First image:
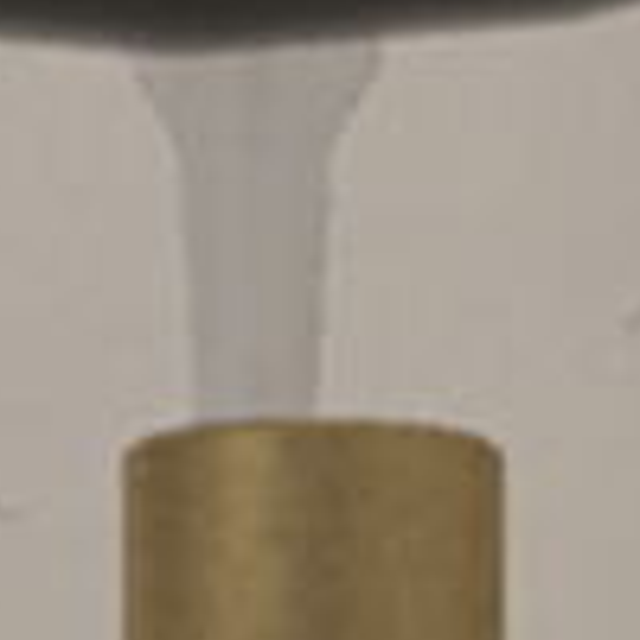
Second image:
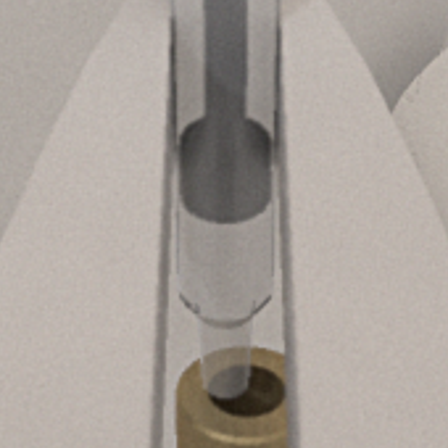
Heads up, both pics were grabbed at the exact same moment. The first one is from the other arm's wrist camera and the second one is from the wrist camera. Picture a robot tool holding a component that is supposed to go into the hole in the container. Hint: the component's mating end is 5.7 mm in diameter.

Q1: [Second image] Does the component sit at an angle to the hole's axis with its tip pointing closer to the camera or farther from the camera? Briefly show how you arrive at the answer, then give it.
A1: If it were straight, the component would be seen about 49° from end-on
It's seen about 42° from end-on
Its tail end leans 49 - 42 = 7° closer to the camera, so its tip points farther from the camera
Answer: farther
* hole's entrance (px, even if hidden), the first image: x=313, y=448
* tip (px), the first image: x=256, y=423
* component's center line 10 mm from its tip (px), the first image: x=255, y=153
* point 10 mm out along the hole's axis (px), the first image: x=313, y=182
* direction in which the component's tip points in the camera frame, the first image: [0.00, 0.99, 0.11]
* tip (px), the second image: x=225, y=380
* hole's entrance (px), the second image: x=246, y=390
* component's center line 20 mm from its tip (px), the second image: x=225, y=232
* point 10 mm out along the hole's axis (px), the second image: x=247, y=311
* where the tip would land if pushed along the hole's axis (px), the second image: x=225, y=388
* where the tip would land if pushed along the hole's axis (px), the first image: x=256, y=449
